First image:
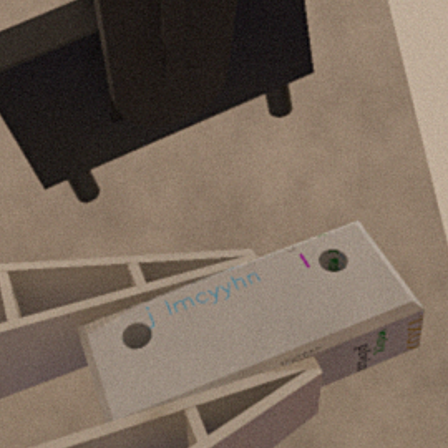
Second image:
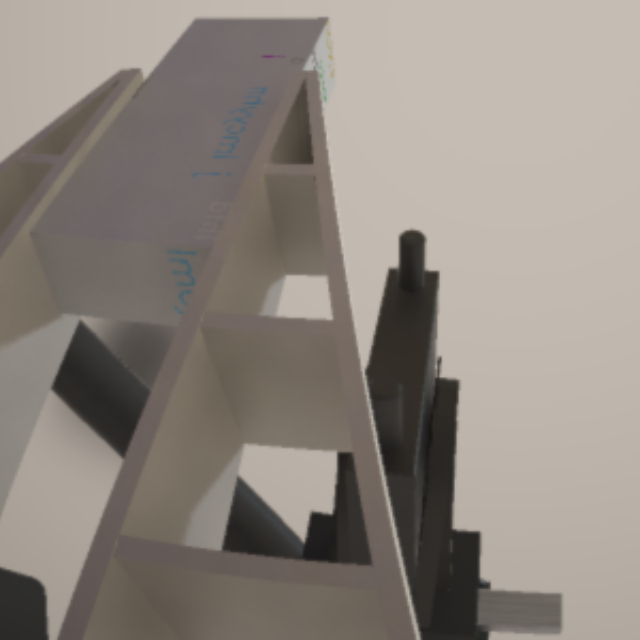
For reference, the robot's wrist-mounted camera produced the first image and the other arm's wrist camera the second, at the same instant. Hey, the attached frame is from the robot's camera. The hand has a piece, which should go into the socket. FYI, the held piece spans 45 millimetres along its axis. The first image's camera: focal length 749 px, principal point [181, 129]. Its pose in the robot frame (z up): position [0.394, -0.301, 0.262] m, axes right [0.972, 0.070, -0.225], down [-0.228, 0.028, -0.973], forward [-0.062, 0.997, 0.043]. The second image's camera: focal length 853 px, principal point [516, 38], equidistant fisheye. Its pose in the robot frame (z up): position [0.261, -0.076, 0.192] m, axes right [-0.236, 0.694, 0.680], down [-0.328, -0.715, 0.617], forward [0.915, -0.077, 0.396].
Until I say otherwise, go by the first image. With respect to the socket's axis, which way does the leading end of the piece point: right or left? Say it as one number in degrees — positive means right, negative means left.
6
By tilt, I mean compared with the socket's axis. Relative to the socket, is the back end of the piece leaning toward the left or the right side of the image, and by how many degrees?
Toward the left side, 6 degrees
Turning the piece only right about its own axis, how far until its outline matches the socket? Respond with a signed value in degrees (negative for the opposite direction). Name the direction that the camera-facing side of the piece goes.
0
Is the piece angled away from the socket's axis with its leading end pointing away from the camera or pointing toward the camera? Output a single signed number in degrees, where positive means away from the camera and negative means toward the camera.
6
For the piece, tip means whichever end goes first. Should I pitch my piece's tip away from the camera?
No.
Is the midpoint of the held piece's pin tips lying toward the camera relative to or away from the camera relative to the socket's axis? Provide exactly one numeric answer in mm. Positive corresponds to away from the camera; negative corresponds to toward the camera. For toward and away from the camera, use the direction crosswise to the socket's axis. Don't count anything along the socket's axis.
24
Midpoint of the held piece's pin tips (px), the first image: [185, 151]
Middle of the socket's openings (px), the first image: [237, 297]
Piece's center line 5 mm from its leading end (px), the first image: [181, 137]
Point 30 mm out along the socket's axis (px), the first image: [224, 204]
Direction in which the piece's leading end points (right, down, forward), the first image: [0.22, 0.65, 0.73]
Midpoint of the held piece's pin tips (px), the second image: [400, 301]
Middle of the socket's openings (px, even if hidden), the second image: [245, 190]
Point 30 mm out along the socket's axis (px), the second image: [273, 321]
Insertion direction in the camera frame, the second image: [0.00, -0.91, -0.42]
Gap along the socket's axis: 23 mm
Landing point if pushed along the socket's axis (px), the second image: [389, 194]
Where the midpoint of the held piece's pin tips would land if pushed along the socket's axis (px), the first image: [198, 221]
